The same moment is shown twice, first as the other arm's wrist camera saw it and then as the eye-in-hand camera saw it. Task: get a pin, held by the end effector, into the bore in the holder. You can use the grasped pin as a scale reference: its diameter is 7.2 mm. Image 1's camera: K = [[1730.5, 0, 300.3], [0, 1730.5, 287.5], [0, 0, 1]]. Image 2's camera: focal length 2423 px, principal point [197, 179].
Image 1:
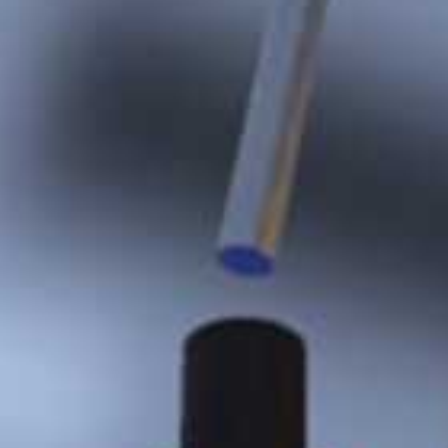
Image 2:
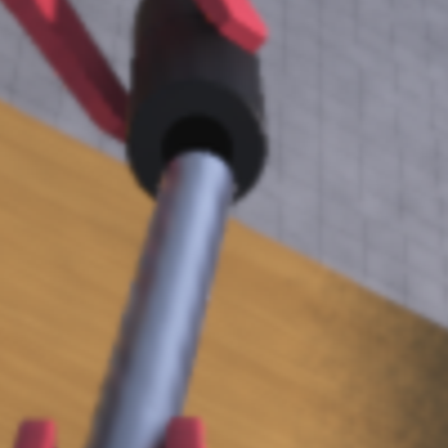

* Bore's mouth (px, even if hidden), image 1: [244, 345]
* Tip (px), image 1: [245, 261]
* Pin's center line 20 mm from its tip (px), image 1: [273, 129]
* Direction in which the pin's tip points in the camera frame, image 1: [-0.16, 0.85, -0.50]
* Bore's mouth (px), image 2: [197, 148]
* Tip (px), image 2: [197, 186]
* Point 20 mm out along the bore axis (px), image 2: [198, 215]
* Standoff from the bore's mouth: 12 mm
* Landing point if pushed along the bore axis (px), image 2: [197, 148]
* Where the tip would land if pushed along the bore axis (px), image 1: [244, 345]
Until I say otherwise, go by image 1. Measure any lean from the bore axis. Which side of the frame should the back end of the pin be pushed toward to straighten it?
Left
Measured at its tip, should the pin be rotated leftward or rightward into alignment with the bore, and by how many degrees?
Rightward, 10°
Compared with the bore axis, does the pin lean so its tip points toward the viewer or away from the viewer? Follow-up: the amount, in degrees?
1 deg away
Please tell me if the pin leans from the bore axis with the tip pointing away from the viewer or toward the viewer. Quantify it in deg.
1 deg away
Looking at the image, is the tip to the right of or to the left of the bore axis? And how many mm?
0 mm
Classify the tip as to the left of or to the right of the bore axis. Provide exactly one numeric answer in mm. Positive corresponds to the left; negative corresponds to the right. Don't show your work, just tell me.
0
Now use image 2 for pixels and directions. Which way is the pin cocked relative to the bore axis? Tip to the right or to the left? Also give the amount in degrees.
7 deg right
